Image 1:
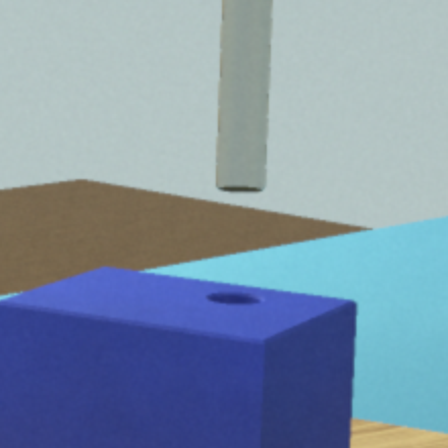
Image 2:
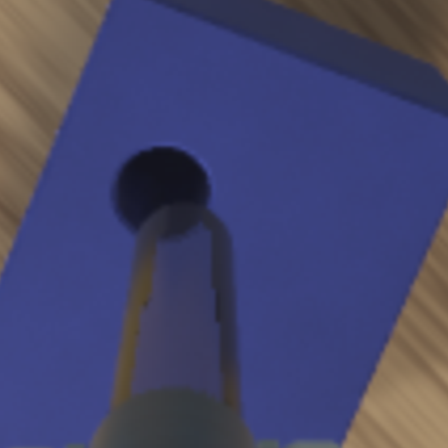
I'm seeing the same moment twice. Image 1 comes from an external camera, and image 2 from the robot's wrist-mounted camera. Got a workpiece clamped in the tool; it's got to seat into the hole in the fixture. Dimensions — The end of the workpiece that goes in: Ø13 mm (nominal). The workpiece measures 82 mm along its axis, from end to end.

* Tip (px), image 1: (240, 189)
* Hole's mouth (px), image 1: (235, 298)
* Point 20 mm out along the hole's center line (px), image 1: (238, 224)
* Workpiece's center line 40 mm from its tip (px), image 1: (246, 37)
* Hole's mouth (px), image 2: (163, 193)
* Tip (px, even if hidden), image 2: (184, 248)
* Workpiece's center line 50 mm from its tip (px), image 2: (176, 394)
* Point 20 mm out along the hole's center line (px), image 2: (160, 230)
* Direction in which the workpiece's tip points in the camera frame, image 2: [-0.01, -0.15, 0.99]
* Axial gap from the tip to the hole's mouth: 30.0 mm
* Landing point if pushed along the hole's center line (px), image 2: (185, 190)
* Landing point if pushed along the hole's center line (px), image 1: (236, 300)

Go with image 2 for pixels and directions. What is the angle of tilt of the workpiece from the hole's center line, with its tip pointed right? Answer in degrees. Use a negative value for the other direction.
1
